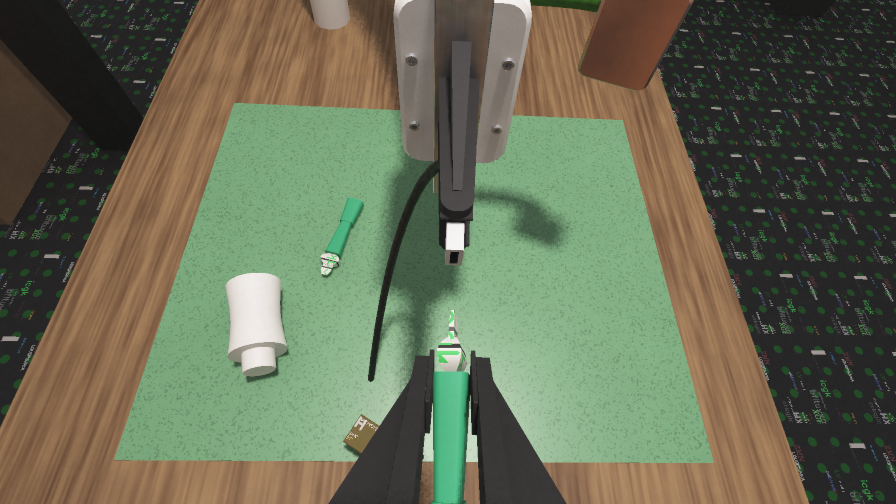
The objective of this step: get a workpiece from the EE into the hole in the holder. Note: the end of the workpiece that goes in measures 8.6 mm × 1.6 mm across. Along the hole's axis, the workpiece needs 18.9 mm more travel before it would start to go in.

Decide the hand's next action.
Twist the workpiece 10° clockwise, as seen from its tail end. Then push it straight in.
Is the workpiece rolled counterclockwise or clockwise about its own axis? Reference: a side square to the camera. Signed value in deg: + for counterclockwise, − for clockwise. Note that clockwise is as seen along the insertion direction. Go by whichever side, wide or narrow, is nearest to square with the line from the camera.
8
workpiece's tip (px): (453, 312)
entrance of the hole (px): (454, 257)
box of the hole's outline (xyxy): [449, 251, 458, 263]
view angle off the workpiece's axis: 73°
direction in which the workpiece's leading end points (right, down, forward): [0.03, -0.91, 0.42]
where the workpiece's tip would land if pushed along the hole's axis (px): (455, 257)
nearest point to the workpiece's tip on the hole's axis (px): (452, 312)
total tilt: 0°
